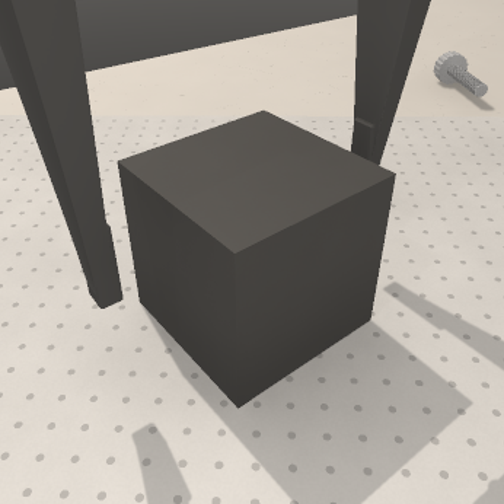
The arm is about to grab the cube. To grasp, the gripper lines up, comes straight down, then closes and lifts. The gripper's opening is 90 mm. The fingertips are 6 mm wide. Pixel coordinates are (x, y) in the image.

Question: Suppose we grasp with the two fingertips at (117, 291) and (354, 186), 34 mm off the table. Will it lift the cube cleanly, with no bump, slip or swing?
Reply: Yes.
